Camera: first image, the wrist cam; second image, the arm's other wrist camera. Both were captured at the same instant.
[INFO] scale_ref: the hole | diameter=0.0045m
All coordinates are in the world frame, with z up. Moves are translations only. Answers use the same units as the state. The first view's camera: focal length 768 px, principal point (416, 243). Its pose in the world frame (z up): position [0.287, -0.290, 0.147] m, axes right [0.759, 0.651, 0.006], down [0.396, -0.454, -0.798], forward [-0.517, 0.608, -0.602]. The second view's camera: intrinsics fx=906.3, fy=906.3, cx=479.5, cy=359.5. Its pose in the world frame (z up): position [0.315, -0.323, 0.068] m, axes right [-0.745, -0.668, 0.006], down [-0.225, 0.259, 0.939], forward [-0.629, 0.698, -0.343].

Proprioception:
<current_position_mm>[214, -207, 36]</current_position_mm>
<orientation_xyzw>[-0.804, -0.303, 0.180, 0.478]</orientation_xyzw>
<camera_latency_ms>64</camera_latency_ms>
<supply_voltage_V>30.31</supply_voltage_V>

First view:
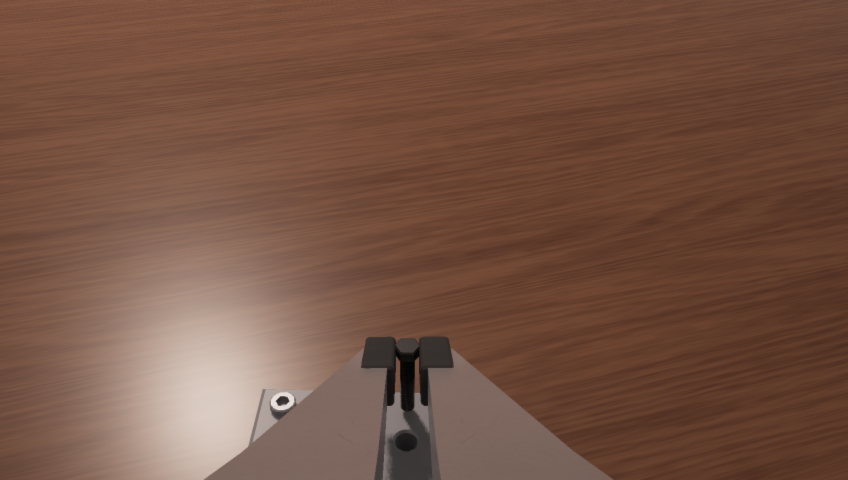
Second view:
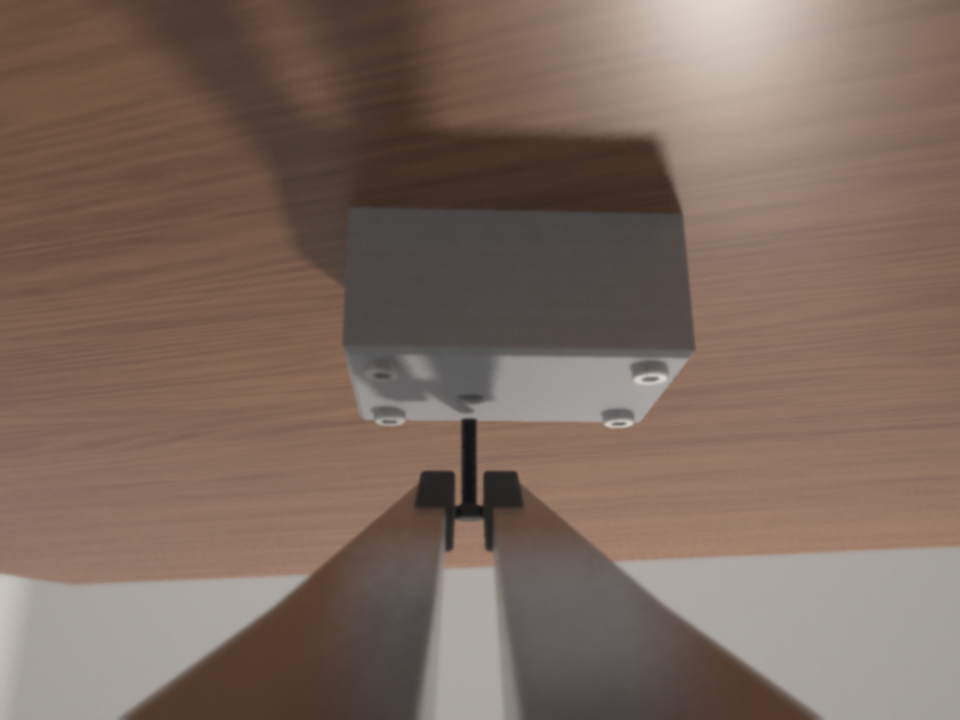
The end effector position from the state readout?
[214, -207, 36]
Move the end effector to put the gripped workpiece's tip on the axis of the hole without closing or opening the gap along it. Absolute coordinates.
[219, -213, 36]
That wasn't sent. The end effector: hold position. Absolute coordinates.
[214, -207, 36]
